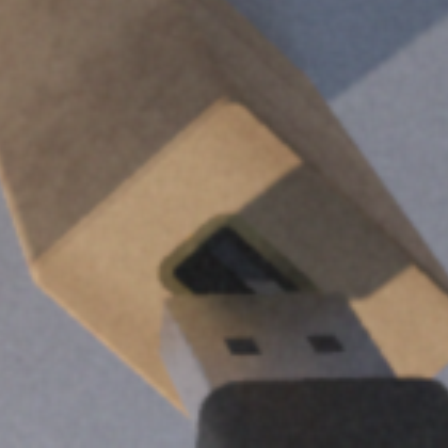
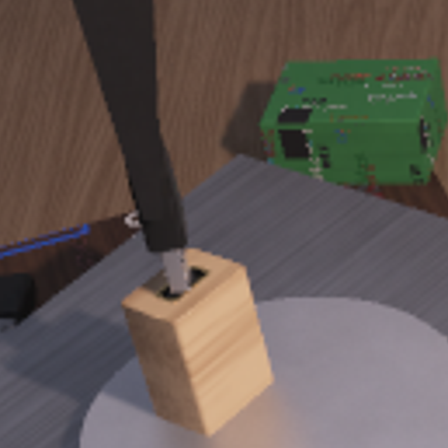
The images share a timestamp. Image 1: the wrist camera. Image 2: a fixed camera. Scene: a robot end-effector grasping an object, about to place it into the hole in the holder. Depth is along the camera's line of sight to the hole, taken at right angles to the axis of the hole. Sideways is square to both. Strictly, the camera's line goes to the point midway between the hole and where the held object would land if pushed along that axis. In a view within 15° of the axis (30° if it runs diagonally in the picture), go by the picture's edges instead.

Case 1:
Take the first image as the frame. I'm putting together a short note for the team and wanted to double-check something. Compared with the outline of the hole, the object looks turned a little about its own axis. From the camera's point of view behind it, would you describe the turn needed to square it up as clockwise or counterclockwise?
Clockwise
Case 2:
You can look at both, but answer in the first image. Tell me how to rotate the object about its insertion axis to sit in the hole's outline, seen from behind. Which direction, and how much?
Clockwise, 44 degrees
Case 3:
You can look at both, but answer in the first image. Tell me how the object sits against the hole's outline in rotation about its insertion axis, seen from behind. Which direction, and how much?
Counterclockwise, 44 degrees
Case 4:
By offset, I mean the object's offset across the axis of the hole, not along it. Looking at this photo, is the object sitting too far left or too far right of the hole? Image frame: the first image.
It's sitting too far left.
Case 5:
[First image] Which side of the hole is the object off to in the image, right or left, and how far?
Left, 1.1 mm
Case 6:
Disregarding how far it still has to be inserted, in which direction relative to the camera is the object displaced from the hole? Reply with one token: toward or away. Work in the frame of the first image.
toward
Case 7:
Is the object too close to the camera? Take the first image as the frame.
Yes.
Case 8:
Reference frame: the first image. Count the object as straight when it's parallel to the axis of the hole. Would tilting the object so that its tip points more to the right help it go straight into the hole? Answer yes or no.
yes
